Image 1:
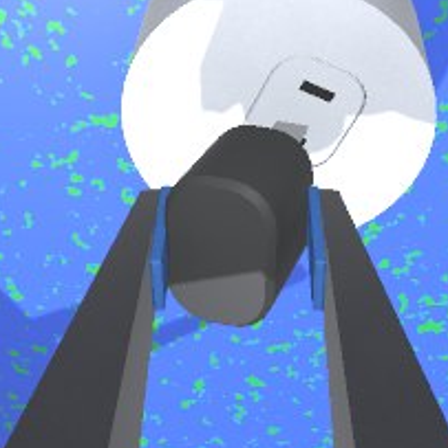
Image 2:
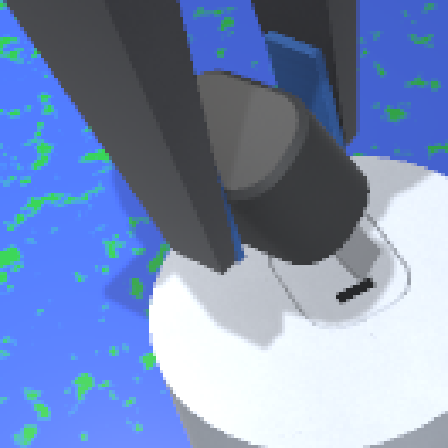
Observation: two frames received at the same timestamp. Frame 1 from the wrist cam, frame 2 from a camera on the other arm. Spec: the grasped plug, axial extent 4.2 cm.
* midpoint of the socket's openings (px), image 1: (303, 114)
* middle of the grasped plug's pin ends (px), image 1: (291, 154)
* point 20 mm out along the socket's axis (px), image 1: (304, 171)
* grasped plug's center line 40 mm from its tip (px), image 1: (221, 250)
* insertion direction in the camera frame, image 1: [0.03, -0.61, 0.79]
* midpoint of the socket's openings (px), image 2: (339, 267)
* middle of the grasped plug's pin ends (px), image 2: (342, 254)
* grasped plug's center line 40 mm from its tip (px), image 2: (229, 137)
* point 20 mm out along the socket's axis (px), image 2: (322, 195)
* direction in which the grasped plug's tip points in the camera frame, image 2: [0.33, 0.45, 0.83]
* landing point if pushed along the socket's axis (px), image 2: (349, 285)
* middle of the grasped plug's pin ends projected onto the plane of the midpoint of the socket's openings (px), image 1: (291, 130)
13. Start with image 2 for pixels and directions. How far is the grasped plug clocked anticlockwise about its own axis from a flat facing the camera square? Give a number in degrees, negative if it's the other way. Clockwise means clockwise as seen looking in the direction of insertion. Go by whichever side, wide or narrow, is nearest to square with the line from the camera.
19
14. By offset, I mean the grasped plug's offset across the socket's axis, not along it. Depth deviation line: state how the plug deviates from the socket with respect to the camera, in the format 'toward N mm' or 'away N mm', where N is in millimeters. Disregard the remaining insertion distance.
toward 4.5 mm
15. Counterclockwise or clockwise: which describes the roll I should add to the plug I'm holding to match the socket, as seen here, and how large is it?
Clockwise, 26°.
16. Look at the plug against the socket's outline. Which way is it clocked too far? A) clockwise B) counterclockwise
B
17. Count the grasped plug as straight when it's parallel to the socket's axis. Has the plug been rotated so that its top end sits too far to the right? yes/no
no
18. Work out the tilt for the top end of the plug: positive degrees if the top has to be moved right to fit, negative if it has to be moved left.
+19°
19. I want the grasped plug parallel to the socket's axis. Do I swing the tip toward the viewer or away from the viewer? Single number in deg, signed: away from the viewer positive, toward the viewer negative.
-5
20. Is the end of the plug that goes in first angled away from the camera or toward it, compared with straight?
away
